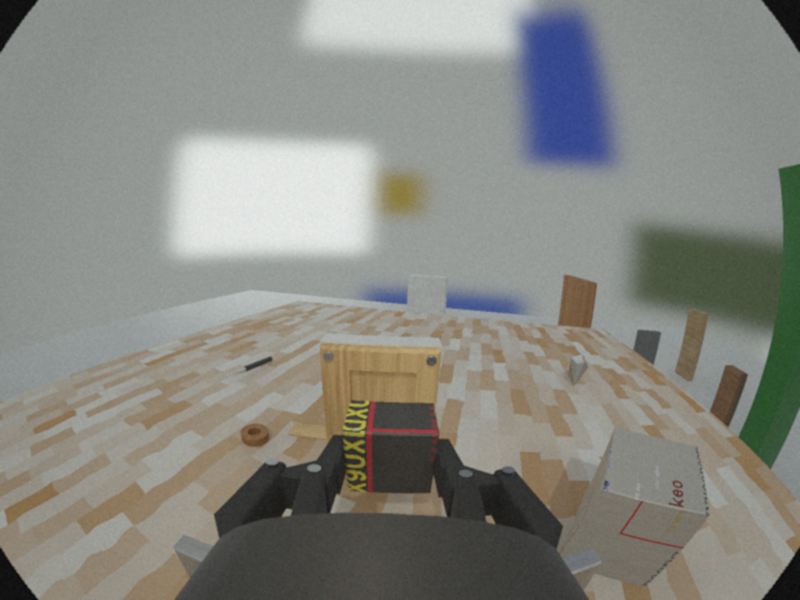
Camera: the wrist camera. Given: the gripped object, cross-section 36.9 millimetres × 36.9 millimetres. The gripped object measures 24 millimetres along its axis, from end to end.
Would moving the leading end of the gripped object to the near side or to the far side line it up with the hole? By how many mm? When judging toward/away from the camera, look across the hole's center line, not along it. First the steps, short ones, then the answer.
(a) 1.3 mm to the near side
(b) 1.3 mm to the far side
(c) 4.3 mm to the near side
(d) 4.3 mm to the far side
Leading end at (391, 432), hole at (382, 400)
Gap along the axis ≈ 38.1 mm
Pushed straight in, it lands at (392, 395)
Its miss has a component of 6.2 px to the near side
Scale that way ≈ 1.44 px/mm
Offset = 6.2 / 1.44 = 4.3 mm
=> d
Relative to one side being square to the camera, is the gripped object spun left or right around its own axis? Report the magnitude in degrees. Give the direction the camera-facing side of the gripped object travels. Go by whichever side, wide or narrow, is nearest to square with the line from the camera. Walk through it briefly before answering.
Across its leading end, its midline runs from (354, 430) to (428, 433)
Square to the camera, that would run from (354, 430) to (428, 433)
So it's rolled about 0°
=> 0°
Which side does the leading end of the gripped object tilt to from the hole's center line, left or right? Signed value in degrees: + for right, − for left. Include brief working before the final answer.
Leading end at (391, 432)
20 mm back along its center line: (390, 461)
If it were straight, that would be at (390, 459)
The difference has a component of 0.2 px right
At about 2.39 px/mm, that's 0.2 / 2.39 = 0.1 mm
Its back end leans asin(0.1 / 20) = 0° that way
=> 0
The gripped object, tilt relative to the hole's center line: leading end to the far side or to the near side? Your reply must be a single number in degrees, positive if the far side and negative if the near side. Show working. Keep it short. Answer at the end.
If it were straight, the gripped object would be seen about 36° from end-on
It's seen about 39° from end-on
Its back end leans 39 - 36 = 3° to the far side, so its leading end points to the near side
=> -3
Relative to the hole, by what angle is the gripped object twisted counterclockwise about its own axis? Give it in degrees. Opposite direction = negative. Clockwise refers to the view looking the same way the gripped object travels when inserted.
0
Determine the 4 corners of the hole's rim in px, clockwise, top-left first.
(349, 370), (416, 372), (412, 427), (351, 424)
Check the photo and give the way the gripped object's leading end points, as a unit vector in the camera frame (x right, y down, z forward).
[-0.01, -0.22, 0.98]
